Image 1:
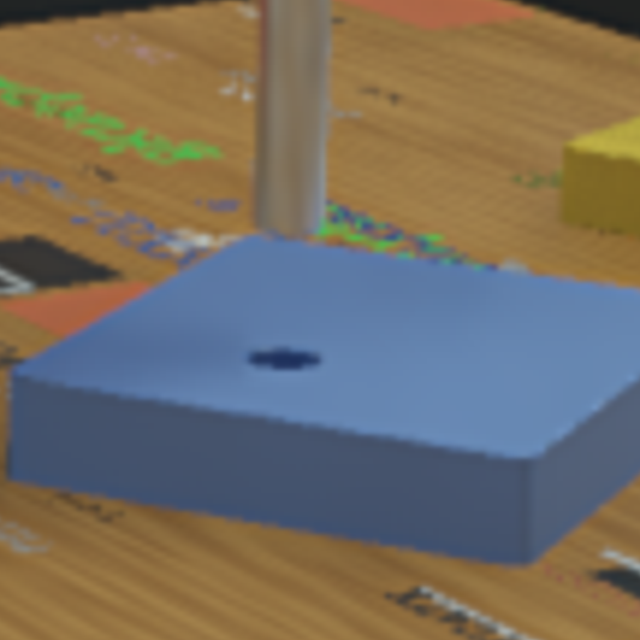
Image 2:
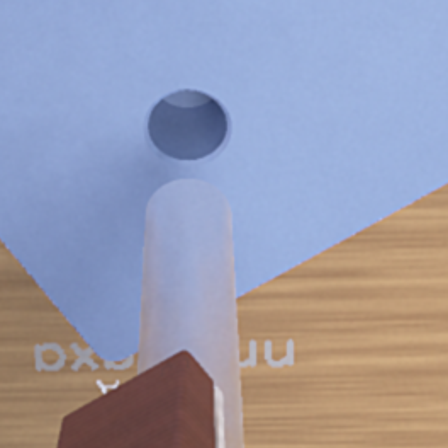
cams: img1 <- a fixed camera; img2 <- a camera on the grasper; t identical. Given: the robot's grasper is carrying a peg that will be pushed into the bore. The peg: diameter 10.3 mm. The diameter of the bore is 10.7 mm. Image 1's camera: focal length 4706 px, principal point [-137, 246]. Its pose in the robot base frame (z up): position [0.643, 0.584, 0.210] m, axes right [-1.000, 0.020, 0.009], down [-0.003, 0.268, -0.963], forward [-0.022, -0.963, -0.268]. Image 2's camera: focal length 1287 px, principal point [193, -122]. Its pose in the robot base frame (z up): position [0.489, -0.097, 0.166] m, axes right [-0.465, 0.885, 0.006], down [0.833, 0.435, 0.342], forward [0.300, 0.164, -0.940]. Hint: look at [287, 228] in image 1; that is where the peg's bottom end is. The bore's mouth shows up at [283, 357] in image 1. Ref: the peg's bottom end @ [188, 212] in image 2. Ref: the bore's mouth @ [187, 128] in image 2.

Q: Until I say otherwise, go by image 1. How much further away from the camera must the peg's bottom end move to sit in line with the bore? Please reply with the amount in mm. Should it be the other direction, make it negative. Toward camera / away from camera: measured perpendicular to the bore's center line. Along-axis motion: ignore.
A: 0.1
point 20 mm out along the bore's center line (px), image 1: [287, 222]
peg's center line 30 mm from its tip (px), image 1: [294, 23]
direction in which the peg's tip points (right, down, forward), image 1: [-0.01, 0.96, 0.27]
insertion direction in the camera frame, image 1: [-0.01, 0.96, 0.27]
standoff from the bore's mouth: 19.1 mm
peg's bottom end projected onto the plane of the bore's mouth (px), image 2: [188, 128]
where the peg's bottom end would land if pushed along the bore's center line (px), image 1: [283, 357]
